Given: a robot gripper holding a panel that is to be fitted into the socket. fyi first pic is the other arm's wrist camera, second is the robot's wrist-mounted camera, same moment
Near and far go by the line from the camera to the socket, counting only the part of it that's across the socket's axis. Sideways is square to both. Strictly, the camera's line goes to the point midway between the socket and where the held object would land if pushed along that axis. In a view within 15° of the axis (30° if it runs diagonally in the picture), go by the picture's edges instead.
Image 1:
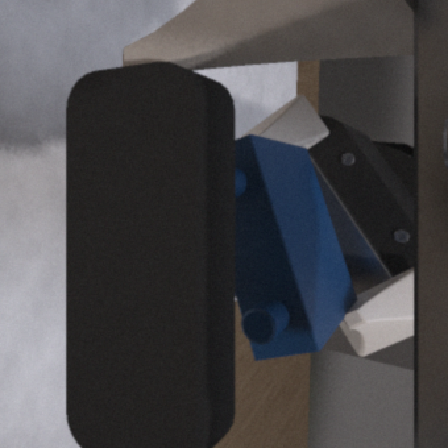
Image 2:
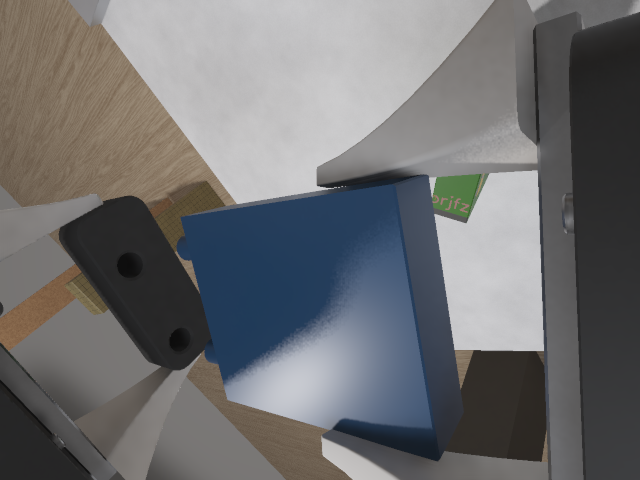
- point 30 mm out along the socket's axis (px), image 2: [208, 311]
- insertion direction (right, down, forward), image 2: [-0.78, 0.03, 0.63]
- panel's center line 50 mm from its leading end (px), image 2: [330, 307]
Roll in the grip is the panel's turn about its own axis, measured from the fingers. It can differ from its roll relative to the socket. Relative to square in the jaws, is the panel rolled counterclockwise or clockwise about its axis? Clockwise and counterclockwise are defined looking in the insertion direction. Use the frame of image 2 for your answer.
counterclockwise
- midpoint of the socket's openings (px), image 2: [157, 304]
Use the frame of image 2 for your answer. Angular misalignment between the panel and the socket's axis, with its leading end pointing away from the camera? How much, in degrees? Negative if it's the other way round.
-1
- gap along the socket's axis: 0.0262 m
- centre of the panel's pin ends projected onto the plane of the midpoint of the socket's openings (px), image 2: [157, 295]
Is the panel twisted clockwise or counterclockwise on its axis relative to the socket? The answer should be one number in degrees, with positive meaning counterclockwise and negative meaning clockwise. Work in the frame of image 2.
-18
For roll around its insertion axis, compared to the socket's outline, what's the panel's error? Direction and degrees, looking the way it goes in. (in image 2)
Clockwise 18°
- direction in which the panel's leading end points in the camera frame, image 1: [-0.51, 0.00, -0.86]
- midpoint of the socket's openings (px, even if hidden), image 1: [189, 285]
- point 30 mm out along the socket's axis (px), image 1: [247, 264]
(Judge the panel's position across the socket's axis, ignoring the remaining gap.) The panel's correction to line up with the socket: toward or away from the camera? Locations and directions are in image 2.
Away
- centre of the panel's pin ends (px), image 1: [235, 253]
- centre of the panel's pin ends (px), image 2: [200, 299]
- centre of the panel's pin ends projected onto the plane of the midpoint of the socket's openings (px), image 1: [181, 268]
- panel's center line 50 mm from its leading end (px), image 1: [290, 234]
